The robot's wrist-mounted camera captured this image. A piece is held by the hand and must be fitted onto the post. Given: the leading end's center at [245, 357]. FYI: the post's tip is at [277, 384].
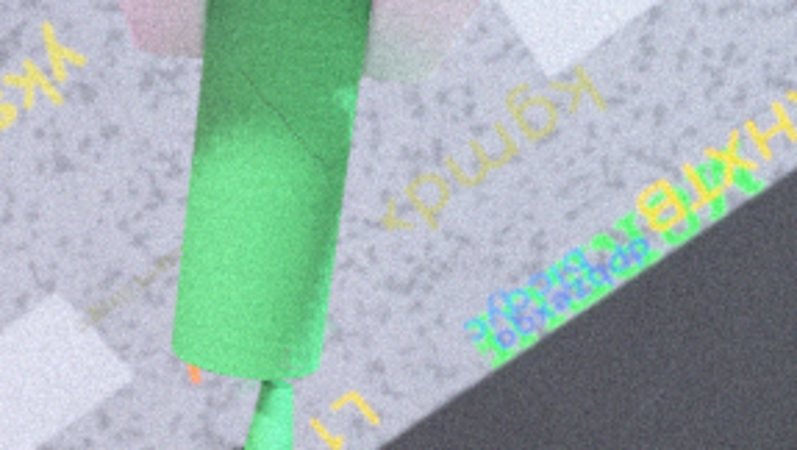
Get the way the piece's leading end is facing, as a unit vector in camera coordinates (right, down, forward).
[-0.10, 0.95, 0.31]
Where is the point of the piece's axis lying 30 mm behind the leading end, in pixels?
[287, 23]
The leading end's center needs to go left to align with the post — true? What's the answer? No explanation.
no
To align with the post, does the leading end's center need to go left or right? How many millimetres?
right, 3.3 mm
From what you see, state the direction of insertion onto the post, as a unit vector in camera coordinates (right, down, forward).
[-0.10, 0.95, 0.31]
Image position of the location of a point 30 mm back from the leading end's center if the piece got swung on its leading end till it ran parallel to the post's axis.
[287, 23]
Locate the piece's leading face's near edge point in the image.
[241, 379]
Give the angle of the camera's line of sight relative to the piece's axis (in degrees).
74°
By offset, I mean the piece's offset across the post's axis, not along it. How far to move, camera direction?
5.4 mm away from the camera.
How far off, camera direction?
5.4 mm too close to the camera.
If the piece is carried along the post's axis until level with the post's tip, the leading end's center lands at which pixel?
[240, 396]
